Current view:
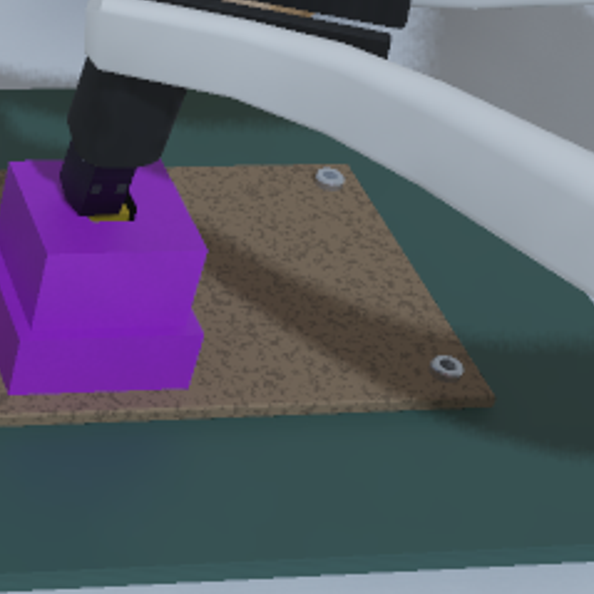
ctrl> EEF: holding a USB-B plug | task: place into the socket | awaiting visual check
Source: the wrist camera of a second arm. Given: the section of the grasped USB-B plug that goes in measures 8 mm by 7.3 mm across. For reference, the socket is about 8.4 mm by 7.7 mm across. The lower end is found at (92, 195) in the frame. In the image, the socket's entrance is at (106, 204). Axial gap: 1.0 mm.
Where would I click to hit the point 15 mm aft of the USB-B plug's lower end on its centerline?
(119, 120)
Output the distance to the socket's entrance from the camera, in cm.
27.2 cm
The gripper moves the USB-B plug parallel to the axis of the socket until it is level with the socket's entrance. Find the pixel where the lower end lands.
(91, 201)
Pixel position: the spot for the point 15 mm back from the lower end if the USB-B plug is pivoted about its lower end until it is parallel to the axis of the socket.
(114, 102)
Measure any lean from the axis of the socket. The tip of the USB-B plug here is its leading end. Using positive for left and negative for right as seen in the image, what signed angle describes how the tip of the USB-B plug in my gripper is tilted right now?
4°
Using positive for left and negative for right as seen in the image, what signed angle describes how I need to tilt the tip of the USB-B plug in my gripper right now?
-4°
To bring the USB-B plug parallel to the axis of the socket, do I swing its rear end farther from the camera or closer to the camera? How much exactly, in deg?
13° farther
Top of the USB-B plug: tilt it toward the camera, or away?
Away
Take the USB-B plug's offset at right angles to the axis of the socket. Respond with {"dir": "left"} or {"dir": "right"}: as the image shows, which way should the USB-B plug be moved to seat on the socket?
{"dir": "right"}
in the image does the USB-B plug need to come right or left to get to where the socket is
right
